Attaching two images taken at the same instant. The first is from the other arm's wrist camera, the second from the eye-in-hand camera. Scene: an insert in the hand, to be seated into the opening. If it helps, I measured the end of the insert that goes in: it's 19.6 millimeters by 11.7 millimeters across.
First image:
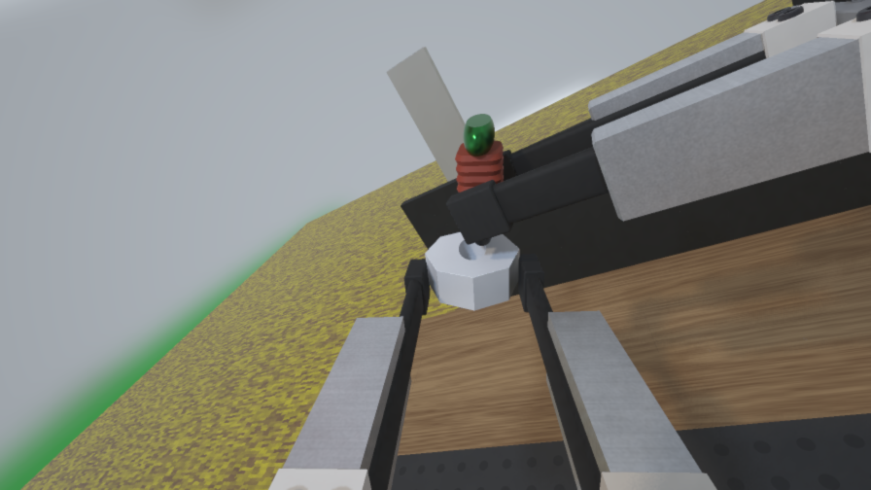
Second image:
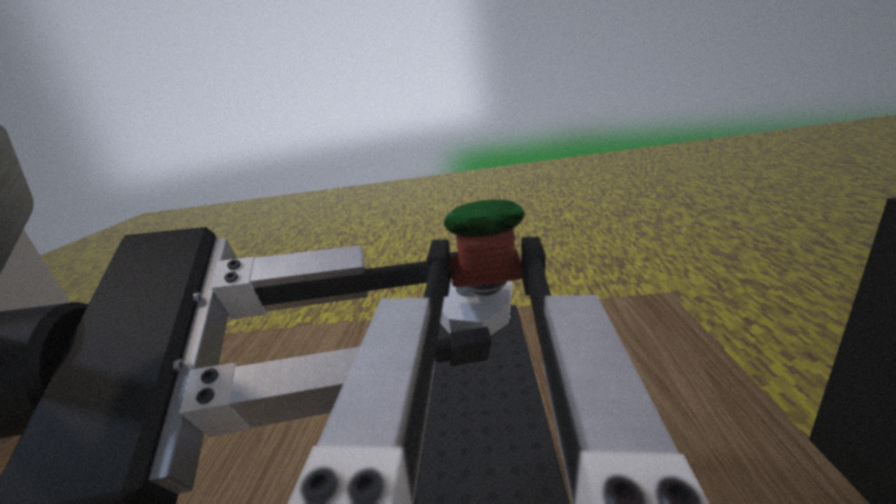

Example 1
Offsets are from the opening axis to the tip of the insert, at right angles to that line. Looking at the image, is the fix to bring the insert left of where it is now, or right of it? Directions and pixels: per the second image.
The fix is to bring it left.
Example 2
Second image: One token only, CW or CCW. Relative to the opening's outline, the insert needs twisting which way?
CCW
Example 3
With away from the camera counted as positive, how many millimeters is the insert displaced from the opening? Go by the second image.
-3.8 mm
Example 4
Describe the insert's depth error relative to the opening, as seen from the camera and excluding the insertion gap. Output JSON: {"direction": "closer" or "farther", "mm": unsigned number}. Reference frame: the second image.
{"direction": "closer", "mm": 3.8}
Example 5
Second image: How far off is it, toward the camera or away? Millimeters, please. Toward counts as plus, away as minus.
+3.8 mm
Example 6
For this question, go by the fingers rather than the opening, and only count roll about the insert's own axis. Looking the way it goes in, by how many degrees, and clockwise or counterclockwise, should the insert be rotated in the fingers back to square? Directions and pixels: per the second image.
It should be rotated 7° clockwise back to square.
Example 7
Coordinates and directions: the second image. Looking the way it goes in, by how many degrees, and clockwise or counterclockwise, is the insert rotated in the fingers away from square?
It's rotated 7° counterclockwise away from square.
